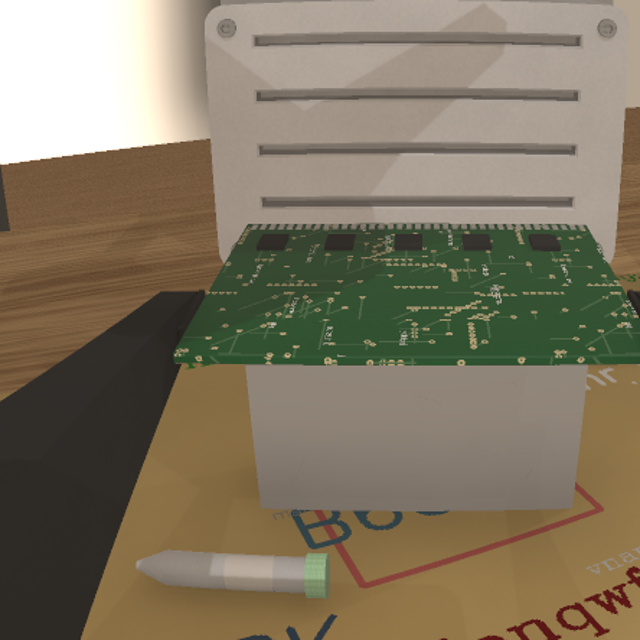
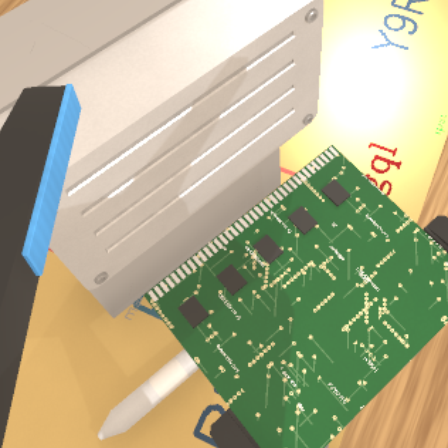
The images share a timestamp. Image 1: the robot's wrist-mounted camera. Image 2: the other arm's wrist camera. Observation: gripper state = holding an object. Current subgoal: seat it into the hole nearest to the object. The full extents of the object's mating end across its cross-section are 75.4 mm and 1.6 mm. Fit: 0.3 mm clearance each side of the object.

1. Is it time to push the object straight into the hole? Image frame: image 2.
Yes. It's lined up and straight, so slide it straight in.

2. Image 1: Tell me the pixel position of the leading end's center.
[416, 226]

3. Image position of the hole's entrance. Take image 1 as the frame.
[417, 202]

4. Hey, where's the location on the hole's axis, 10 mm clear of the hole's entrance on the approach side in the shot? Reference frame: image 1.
[417, 214]

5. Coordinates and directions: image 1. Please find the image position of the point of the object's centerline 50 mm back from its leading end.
[416, 324]

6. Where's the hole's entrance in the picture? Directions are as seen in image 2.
[206, 175]

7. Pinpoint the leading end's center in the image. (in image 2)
[243, 215]

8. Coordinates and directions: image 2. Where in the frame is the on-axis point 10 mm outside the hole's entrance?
[226, 196]

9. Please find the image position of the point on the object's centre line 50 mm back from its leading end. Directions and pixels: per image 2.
[358, 340]

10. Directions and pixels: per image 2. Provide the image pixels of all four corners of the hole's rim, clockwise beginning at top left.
[109, 246], [292, 108], [292, 112], [111, 249]

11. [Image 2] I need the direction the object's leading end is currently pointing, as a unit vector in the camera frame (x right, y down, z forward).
[-0.66, -0.64, 0.40]

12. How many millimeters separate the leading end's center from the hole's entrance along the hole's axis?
19 mm

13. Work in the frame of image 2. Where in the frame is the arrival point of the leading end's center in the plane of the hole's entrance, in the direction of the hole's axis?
[206, 175]

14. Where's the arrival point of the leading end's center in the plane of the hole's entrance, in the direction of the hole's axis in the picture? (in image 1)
[416, 202]
